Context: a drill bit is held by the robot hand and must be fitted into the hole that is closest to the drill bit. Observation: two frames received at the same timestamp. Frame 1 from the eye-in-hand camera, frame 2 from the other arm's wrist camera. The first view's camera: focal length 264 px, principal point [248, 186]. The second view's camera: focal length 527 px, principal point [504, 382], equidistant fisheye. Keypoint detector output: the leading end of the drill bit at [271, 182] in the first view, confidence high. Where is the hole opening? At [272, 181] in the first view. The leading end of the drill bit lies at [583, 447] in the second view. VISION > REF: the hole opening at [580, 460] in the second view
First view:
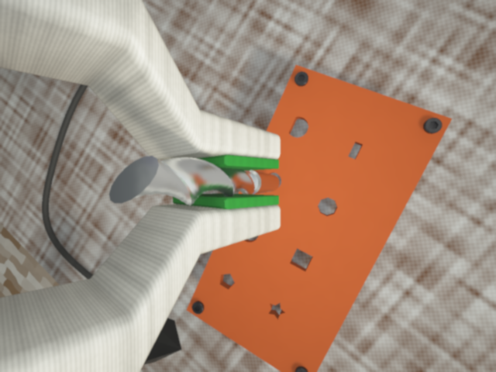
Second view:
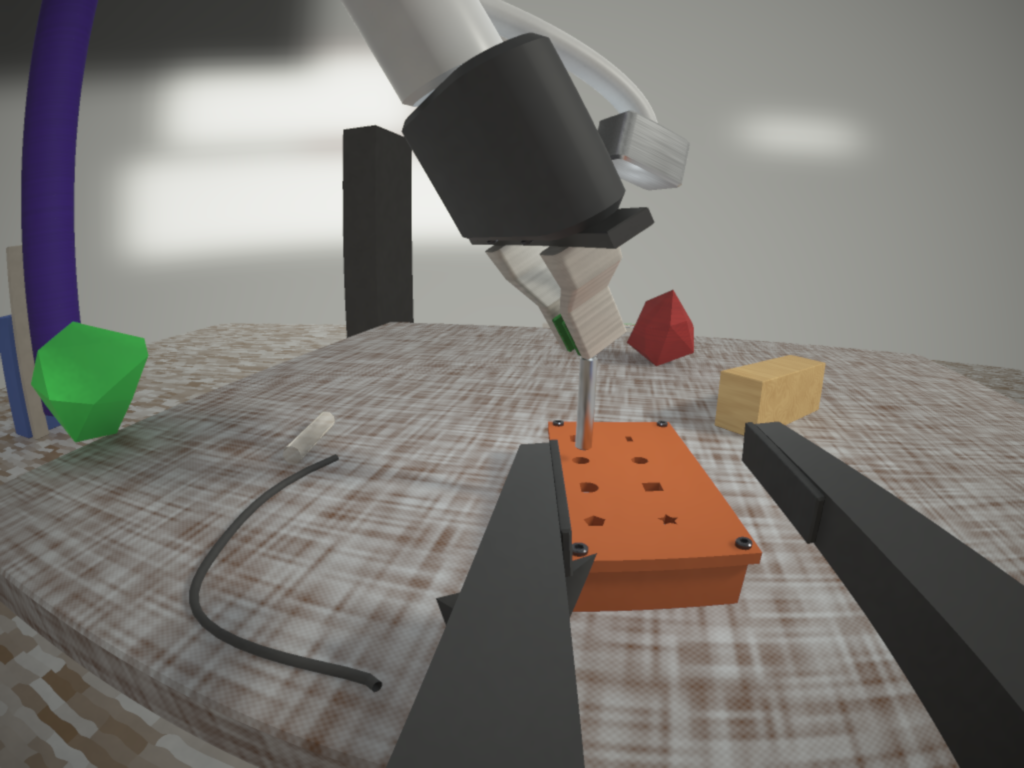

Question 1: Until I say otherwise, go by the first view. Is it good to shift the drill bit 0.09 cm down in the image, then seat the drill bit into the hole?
No. That move goes the wrong way. Shift the drill bit 0.09 cm up in the image. Then slide it straight in.
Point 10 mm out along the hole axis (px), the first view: [268, 180]
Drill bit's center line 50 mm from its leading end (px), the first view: [241, 182]
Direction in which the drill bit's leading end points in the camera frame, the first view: [0.25, -0.01, 0.97]
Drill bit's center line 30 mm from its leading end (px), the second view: [587, 384]
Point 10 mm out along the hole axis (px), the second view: [581, 440]
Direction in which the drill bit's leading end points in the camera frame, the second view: [-0.01, 0.97, 0.26]
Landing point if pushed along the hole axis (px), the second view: [582, 460]
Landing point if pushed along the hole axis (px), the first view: [273, 182]
